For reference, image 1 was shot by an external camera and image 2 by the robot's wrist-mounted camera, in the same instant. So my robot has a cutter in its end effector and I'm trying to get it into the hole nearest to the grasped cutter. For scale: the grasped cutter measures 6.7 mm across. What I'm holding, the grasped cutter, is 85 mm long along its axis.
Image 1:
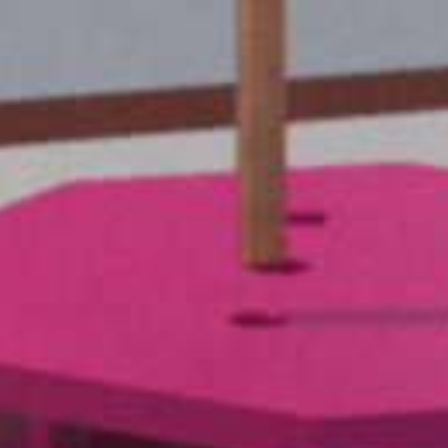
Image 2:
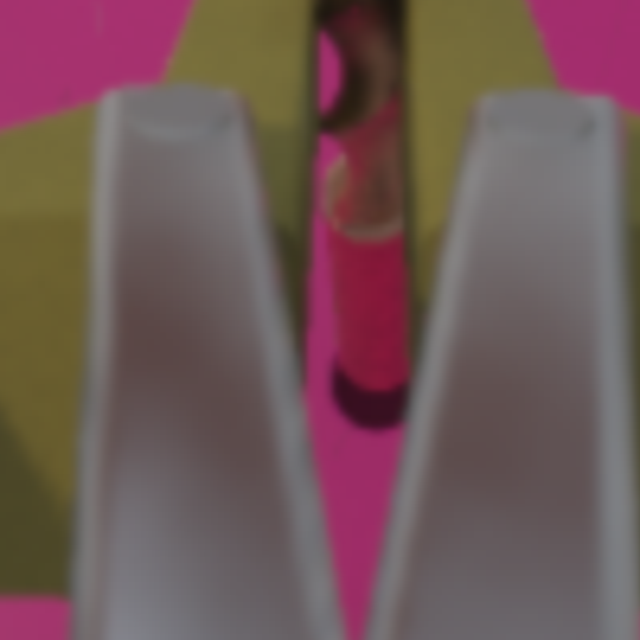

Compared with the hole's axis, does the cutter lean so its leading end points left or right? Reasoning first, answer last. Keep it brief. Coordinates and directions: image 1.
Leading end at x=260, y=263
30 mm back along its center line: x=261, y=40
If it were straight, that would be at x=267, y=43
The difference has a component of 6.1 px left
At about 7.55 px/mm, that's 6.1 / 7.55 = 0.8 mm
Its tail end leans asin(0.8 / 30) = 2° that way, so its leading end points right
Final answer: Right
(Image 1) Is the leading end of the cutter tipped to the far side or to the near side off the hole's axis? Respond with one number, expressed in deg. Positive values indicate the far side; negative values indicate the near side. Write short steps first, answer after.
If it were straight, the cutter would be seen about 75° from end-on
It's seen about 80° from end-on
Its tail end leans 80 - 75 = 5° to the far side, so its leading end points to the near side
Final answer: -5
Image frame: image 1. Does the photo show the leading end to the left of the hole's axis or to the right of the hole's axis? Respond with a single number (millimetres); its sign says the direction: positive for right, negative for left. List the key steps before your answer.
Leading end at x=260, y=263, hole at x=258, y=319
Gap along the axis ≈ 7.4 mm
Pushed straight in, it lands at x=259, y=316
Its miss has a component of 0.3 px right
Scale that way ≈ 7.37 px/mm
Offset = 0.3 / 7.37 = 0.0 mm
Final answer: 0.0
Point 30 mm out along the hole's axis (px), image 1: x=265, y=100
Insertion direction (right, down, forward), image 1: [0.01, 0.92, 0.38]
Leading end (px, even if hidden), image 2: x=378, y=351
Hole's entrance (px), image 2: x=376, y=382
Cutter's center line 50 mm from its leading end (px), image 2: x=366, y=126
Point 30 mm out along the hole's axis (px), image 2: x=380, y=302
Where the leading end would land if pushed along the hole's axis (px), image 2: x=377, y=369
